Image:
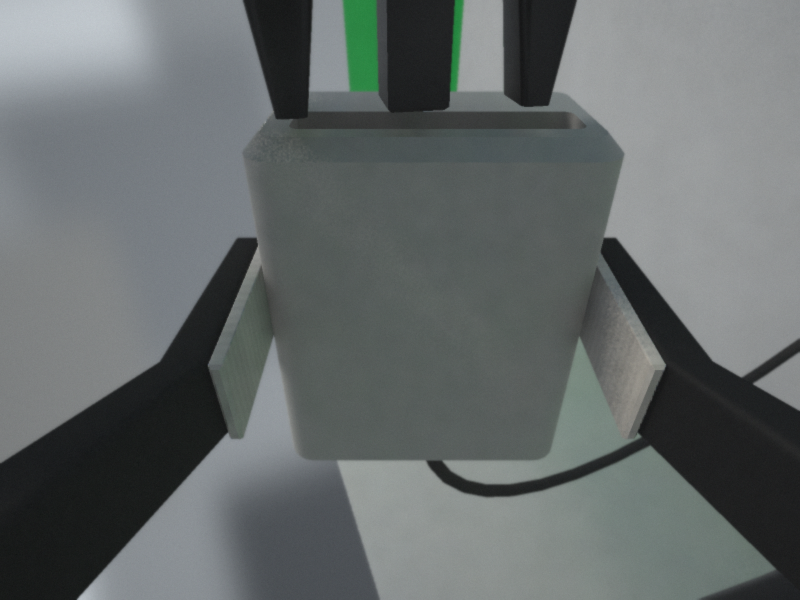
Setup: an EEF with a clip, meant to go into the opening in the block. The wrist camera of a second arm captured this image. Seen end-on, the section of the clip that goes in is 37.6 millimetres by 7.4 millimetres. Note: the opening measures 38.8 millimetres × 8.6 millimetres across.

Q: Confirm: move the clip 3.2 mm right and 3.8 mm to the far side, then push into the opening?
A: No. Roll the clip 11° clockwise, as seen from its back end. Then make that move, and guide it straight in.
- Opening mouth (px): (436, 119)
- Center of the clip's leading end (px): (412, 104)
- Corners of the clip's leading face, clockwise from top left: (275, 103), (528, 92), (551, 105), (275, 119)
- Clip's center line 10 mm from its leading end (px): (413, 14)
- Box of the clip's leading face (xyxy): [275, 92, 551, 119]

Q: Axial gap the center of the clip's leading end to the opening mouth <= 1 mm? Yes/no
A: No
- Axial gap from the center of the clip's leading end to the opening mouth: 2.9 mm
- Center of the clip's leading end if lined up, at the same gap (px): (437, 97)
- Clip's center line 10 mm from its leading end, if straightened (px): (413, 14)
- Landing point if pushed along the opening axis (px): (412, 127)
